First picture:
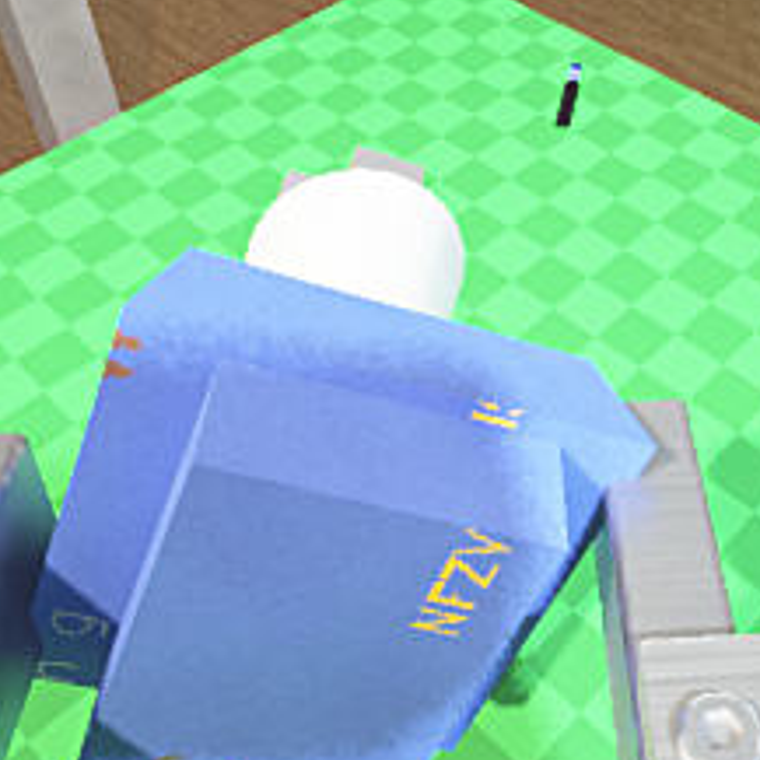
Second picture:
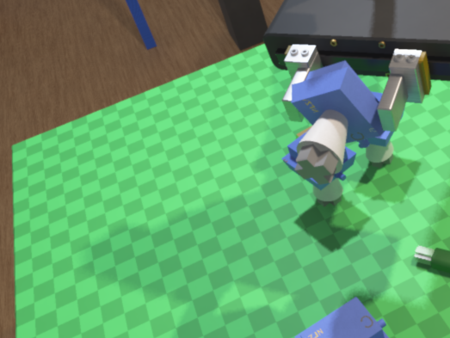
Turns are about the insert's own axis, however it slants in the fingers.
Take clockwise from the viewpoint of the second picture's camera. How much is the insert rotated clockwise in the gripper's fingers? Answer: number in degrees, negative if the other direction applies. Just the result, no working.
-24
